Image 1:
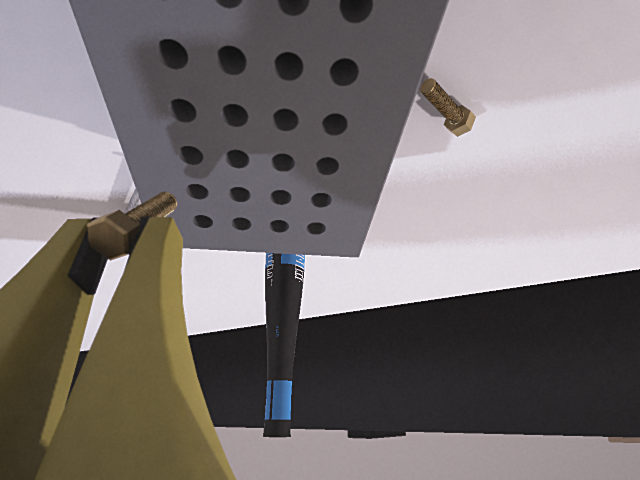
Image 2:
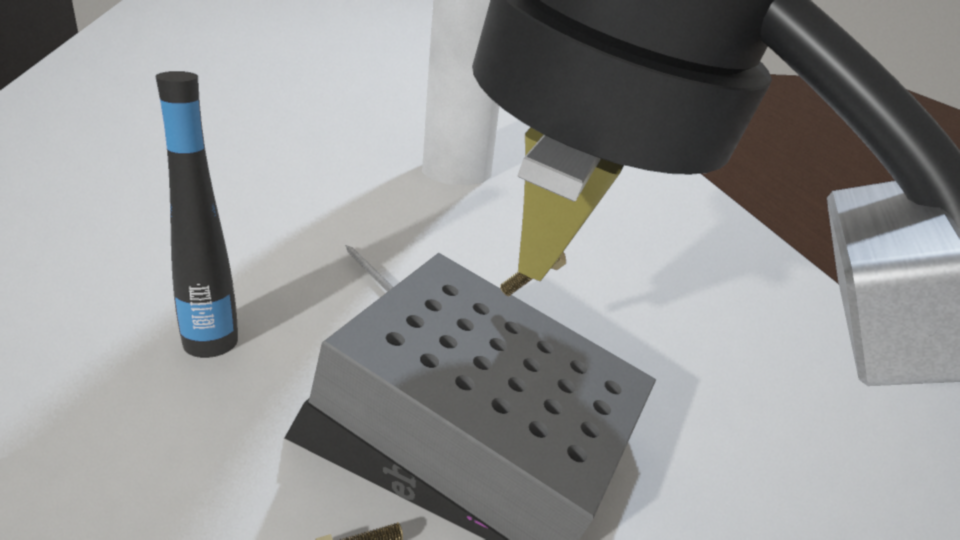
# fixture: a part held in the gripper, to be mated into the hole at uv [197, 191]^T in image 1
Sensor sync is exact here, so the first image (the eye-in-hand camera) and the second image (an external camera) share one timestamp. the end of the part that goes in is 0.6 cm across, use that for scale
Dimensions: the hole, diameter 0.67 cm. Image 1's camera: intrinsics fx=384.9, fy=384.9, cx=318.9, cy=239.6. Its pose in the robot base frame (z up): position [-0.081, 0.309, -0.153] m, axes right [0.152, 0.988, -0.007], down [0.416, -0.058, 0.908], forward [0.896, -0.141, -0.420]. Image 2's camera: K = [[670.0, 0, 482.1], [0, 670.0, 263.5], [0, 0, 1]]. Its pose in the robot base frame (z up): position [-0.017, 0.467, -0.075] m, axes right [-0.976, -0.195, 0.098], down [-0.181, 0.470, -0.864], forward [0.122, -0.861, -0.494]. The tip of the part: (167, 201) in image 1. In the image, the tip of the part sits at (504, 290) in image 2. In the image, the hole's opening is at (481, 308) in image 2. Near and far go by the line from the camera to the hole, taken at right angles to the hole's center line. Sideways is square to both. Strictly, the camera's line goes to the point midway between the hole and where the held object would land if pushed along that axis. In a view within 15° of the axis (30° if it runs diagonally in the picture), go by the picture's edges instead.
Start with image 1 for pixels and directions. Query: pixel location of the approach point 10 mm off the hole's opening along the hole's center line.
(191, 216)

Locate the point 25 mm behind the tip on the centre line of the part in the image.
(110, 237)

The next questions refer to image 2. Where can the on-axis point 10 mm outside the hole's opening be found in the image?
(488, 288)

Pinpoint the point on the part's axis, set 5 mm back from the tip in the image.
(514, 283)

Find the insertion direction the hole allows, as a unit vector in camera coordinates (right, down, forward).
[-0.29, 0.78, 0.56]

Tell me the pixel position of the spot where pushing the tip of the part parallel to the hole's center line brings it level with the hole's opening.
(497, 307)

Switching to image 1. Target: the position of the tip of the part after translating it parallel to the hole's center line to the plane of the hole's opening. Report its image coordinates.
(174, 179)

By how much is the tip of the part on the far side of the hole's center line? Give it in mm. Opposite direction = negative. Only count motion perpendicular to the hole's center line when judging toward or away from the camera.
-2.2

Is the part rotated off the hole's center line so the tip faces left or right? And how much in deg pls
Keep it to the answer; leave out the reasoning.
right, 20 degrees

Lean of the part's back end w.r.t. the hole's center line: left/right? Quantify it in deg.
left, 20 degrees

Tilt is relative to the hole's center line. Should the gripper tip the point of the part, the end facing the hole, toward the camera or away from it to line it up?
Toward the camera

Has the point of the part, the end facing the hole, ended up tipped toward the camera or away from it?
Away from it

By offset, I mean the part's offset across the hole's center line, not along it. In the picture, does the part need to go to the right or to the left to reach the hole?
It needs to go to the right.

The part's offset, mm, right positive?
-7.1 mm
